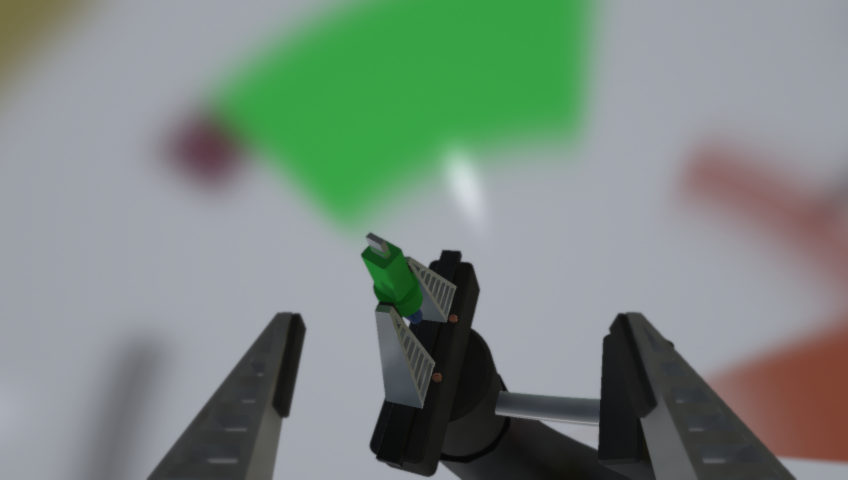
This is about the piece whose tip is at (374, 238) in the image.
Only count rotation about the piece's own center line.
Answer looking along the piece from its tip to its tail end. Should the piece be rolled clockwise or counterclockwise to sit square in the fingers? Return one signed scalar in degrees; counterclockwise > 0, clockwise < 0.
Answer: 23.1
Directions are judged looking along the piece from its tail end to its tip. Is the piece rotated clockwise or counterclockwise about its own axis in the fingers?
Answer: Counterclockwise
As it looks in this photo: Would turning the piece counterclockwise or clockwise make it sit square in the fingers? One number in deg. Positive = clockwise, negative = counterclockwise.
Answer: -23.1
